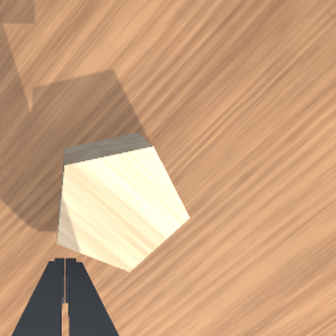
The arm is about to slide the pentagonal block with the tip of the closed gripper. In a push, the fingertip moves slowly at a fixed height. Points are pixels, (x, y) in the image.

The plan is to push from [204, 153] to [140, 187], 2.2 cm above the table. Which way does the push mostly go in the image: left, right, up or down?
left

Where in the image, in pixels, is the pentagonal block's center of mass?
[113, 198]

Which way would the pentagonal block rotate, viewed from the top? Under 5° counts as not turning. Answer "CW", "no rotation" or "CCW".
no rotation
